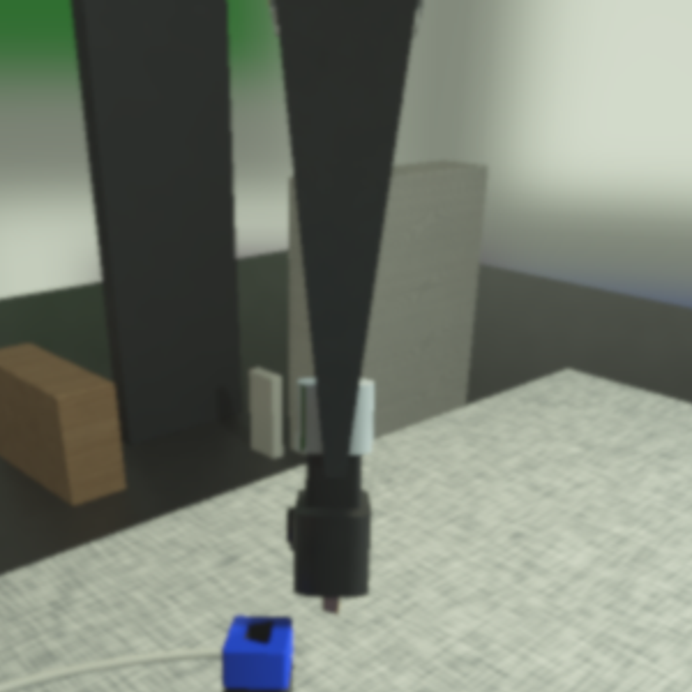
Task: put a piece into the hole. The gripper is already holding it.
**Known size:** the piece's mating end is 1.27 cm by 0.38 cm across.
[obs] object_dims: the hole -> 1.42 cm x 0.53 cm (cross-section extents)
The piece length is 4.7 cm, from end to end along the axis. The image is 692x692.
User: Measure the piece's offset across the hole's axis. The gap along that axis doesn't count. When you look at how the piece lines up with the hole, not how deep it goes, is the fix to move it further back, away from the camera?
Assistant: No
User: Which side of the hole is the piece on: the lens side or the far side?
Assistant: the far side
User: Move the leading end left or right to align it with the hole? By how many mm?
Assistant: Left, 14.5 mm
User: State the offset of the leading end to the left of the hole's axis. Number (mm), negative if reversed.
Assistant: -14.5
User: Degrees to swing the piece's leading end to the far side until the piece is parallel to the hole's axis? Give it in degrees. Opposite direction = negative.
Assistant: -1
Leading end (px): (330, 605)
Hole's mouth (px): (259, 631)
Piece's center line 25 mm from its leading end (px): (333, 489)
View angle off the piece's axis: 71 degrees
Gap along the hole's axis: 1.1 mm
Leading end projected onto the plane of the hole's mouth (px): (330, 610)
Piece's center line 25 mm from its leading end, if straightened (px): (333, 489)
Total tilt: 1 degree
